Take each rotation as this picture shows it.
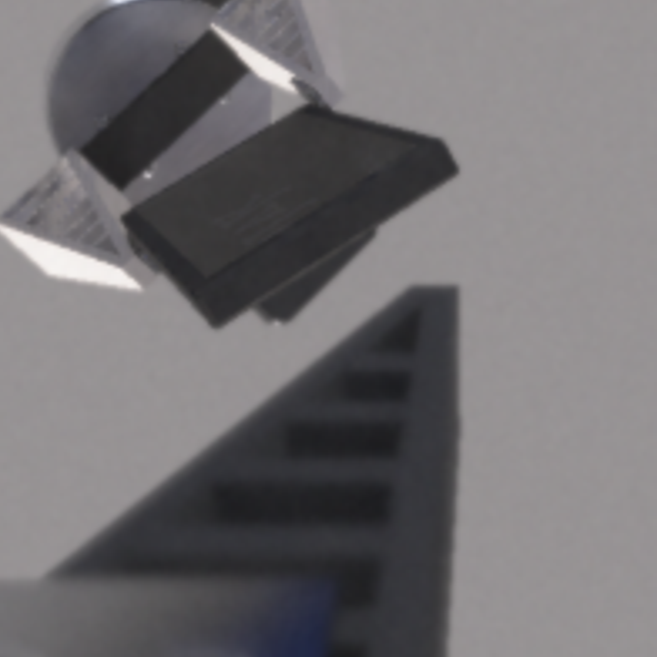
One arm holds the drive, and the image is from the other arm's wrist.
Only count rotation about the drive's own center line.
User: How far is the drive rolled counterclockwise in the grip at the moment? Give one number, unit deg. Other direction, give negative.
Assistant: -13
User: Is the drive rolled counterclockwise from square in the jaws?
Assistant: no
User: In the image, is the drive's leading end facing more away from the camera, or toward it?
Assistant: toward
